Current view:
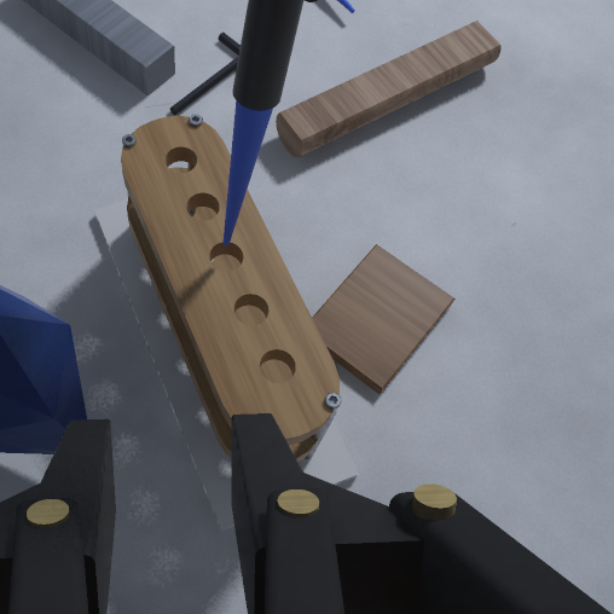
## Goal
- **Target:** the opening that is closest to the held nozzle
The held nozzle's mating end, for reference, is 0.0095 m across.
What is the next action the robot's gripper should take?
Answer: Tilt the held nozzle's top 4° left and 13° closer to the camera, pivoting on its tip. Move the held nozzle 0.6 mm closer to the camera. Then slide it straight in.

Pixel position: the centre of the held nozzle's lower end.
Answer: (226,243)

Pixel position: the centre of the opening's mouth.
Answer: (226,256)

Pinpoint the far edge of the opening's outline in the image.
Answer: (227,241)

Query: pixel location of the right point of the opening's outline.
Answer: (243,258)

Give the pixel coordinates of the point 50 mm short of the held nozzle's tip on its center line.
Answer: (254,103)

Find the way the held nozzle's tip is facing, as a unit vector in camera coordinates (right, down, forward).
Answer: [-0.11, 0.61, 0.78]

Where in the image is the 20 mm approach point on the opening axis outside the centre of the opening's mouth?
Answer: (229,221)

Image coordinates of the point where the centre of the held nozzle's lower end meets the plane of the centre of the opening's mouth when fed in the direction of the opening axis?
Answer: (225,254)
